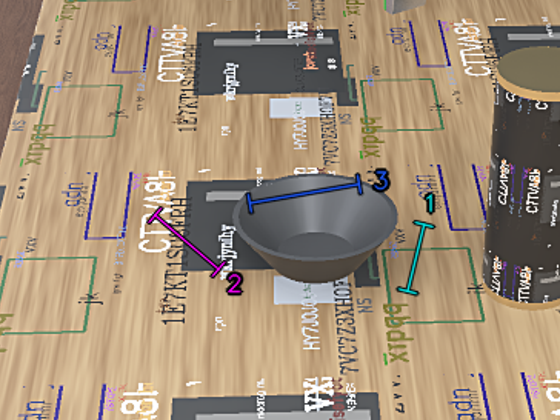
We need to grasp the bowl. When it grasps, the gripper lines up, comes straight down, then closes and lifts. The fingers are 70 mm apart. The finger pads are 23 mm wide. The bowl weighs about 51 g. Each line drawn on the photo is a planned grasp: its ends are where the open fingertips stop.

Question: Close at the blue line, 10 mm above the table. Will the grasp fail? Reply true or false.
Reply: true
